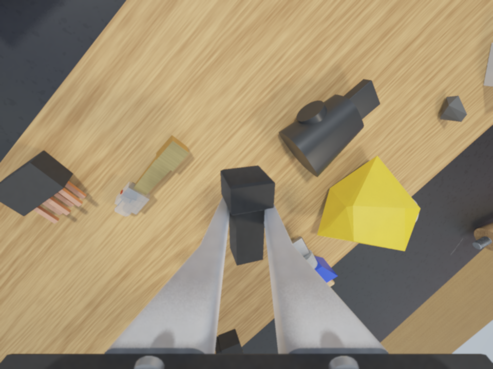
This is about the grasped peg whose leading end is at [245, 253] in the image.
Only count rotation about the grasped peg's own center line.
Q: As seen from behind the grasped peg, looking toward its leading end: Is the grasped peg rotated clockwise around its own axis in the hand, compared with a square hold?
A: no
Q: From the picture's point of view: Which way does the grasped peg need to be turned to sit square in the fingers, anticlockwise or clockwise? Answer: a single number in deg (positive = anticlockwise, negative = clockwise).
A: -18
